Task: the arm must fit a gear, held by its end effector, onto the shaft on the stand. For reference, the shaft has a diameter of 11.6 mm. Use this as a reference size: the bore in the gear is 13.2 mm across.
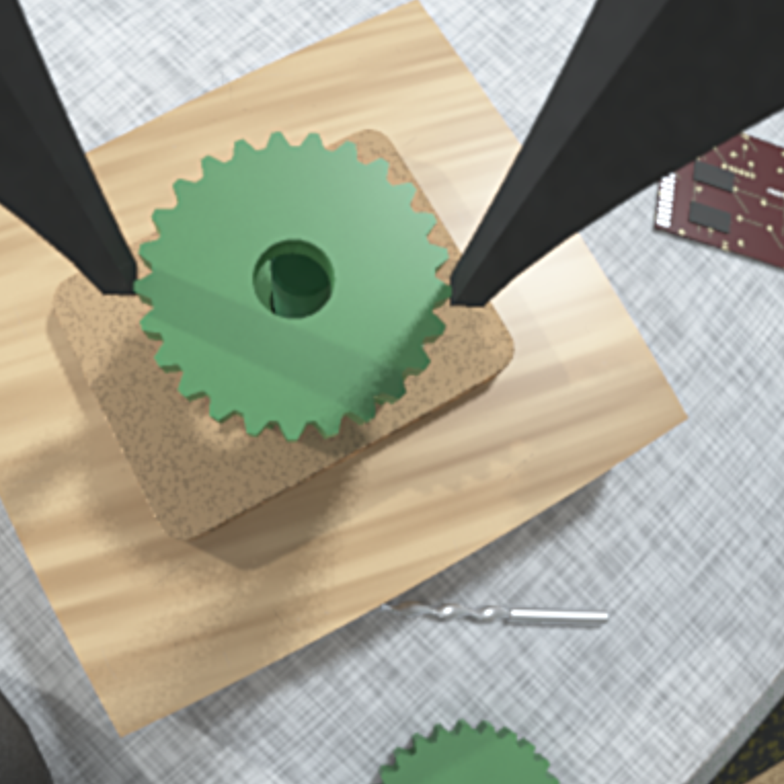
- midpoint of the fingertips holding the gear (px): (293, 287)
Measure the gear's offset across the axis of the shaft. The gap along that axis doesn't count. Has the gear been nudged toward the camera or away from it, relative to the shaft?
Toward it
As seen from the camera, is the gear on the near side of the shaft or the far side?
near
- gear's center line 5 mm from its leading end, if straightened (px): (292, 281)
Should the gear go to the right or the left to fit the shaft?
It should go to the right.
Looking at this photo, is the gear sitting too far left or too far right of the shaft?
It's sitting too far left.
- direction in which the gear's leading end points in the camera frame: [-0.03, 0.15, 0.99]
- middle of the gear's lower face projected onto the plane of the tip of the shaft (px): (292, 296)
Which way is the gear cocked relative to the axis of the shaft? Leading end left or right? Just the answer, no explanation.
left
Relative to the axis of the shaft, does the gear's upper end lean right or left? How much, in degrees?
right, 2 degrees
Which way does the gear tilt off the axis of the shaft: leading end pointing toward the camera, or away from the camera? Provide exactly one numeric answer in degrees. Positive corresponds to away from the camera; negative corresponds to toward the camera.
4
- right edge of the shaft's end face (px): (332, 263)
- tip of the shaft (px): (303, 263)
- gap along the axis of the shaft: 3.6 mm
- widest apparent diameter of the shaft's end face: 58 px
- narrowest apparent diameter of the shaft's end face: 54 px
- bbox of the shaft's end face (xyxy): [274, 236, 331, 291]
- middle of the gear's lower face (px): (292, 290)
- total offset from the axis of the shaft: 6.3 mm
